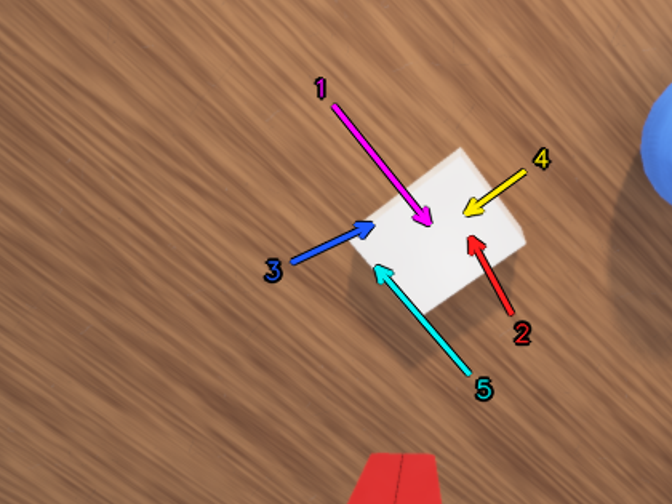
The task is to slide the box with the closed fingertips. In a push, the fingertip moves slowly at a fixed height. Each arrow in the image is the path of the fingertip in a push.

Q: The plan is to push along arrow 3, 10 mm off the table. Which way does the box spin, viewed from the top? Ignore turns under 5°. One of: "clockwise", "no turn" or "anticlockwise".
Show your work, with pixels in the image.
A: The push goes from (293, 262) to (370, 225).
In the image, it goes mostly right.
The center of mass is at (438, 233).
The push's line passes above the center of mass.
Pushing right, above the center of mass, turns it clockwise.
Answer: clockwise
